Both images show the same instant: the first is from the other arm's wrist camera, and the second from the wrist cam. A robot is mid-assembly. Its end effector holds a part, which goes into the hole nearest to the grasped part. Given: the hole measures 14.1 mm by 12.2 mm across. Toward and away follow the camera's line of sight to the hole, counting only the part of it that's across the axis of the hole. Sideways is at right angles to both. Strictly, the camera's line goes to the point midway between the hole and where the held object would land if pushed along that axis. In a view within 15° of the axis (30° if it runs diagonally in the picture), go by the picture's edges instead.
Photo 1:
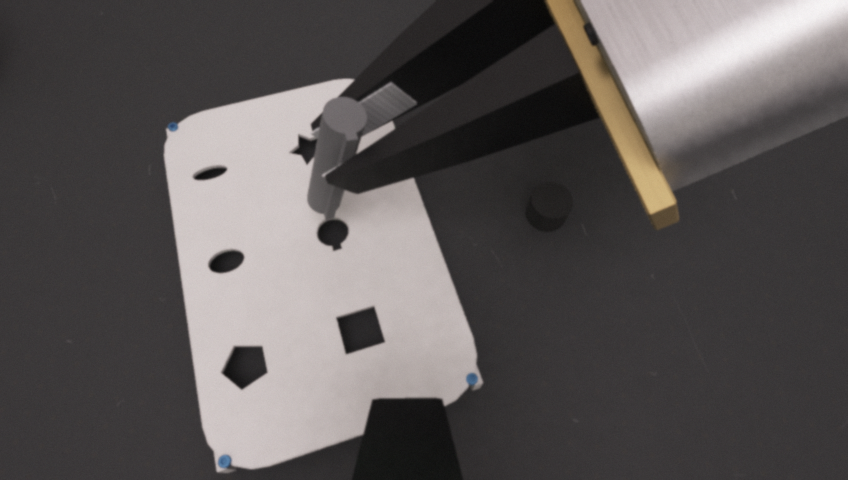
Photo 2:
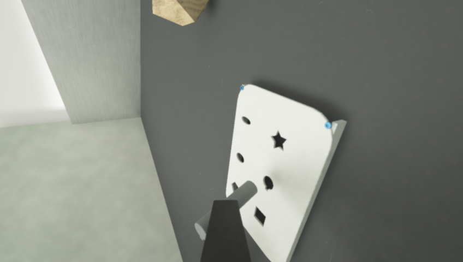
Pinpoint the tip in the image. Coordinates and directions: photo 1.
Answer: x=324, y=199

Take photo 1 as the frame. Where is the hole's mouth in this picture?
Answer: x=332, y=231

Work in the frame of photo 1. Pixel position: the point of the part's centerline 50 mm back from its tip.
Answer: x=344, y=115

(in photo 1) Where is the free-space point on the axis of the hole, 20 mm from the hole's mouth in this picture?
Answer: x=324, y=205

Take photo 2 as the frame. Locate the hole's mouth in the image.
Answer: x=267, y=182

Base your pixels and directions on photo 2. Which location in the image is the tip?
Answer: x=251, y=187

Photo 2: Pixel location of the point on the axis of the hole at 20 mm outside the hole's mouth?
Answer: x=249, y=190

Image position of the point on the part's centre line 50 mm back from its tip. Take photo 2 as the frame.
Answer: x=200, y=231

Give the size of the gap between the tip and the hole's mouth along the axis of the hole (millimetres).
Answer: 18.8 mm

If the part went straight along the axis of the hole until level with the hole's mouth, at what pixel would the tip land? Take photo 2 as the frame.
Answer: x=269, y=180

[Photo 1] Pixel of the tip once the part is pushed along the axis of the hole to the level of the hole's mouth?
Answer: x=331, y=223

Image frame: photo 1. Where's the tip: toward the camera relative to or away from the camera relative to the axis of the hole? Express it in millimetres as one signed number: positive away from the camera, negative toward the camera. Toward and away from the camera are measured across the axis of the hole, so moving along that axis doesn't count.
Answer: 3.4

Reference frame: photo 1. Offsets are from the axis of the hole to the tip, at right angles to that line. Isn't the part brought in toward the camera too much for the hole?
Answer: No

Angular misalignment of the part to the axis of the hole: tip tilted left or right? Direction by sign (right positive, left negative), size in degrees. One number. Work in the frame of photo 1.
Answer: -14

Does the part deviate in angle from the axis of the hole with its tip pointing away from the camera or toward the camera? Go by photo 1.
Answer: away

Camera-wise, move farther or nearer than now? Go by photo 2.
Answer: Farther

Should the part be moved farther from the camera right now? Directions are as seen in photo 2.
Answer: Yes
